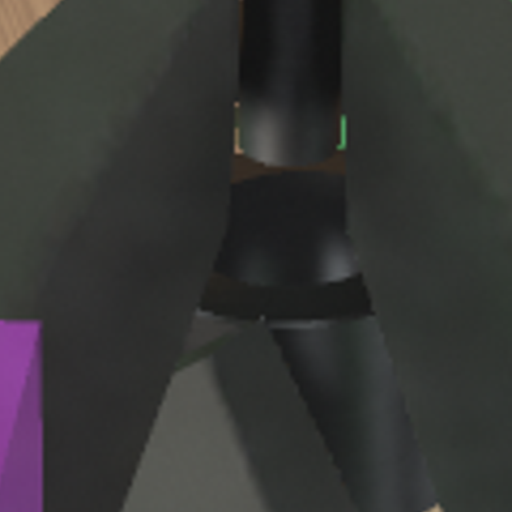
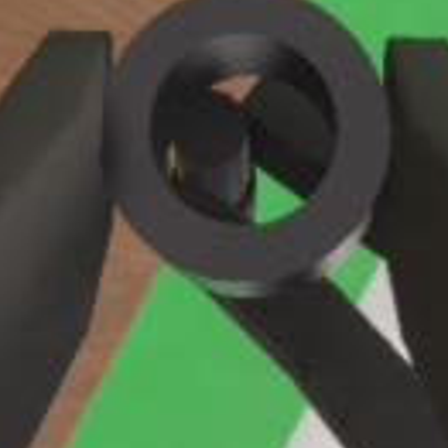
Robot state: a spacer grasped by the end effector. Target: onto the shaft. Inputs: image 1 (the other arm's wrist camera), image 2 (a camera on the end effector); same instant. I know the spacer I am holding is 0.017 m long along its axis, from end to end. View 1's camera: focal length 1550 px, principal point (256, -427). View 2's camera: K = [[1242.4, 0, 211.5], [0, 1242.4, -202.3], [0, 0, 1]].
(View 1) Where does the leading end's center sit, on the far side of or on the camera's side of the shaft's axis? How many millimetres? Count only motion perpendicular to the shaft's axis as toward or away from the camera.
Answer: camera's side, 6 mm

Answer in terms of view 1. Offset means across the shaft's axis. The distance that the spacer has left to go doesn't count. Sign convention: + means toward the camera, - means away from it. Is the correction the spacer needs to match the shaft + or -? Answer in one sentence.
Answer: The correction is -.

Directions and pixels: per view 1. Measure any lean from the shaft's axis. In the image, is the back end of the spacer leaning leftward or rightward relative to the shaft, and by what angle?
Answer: Rightward, 5°

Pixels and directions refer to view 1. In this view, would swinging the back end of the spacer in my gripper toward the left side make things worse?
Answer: No
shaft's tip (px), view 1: (288, 141)
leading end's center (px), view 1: (295, 224)
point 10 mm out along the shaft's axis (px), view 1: (286, 254)
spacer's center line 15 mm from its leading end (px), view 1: (305, 398)
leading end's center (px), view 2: (251, 159)
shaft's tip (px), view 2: (208, 127)
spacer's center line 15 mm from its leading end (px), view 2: (244, 131)
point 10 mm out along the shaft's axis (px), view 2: (206, 102)
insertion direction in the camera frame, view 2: [0.02, 0.49, 0.87]
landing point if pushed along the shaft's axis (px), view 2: (251, 167)
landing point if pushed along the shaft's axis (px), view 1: (296, 178)
